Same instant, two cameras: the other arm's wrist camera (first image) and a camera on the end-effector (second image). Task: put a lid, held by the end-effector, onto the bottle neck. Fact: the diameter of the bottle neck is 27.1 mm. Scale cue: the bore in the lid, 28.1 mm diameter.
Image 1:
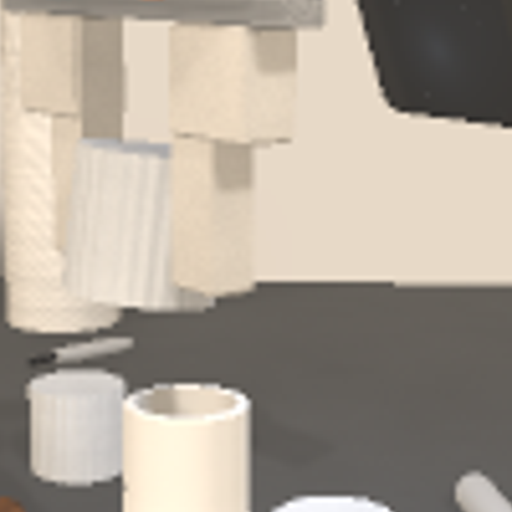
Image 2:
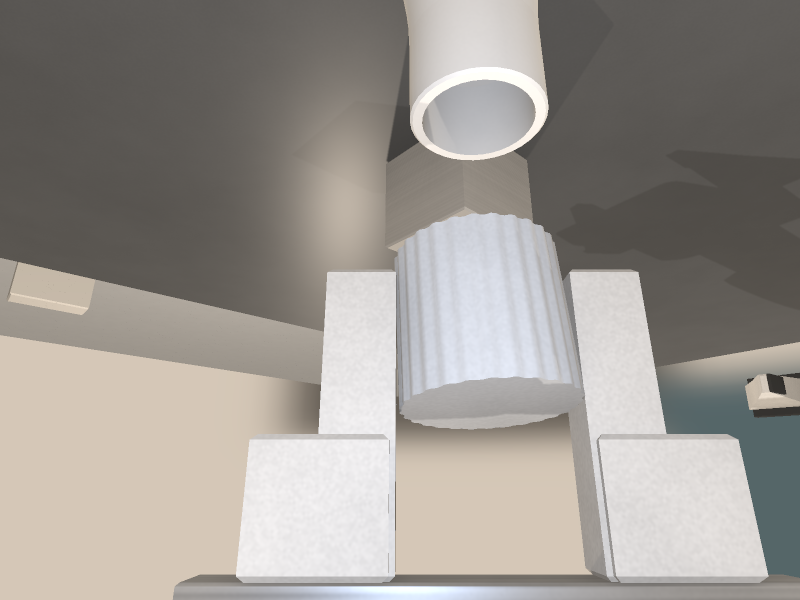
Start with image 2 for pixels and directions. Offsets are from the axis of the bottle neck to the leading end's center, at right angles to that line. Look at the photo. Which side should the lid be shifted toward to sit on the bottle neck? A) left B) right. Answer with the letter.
B
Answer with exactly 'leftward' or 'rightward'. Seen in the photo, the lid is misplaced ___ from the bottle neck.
leftward
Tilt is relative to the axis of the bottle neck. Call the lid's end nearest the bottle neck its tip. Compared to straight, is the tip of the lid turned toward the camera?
No
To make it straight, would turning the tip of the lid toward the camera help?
Yes
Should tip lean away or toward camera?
toward
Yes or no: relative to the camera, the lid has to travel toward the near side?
Yes
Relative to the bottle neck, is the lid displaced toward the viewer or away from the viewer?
Away from the viewer
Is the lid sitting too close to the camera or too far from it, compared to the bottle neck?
Too far
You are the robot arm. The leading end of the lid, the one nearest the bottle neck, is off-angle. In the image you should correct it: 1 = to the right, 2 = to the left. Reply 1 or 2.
1
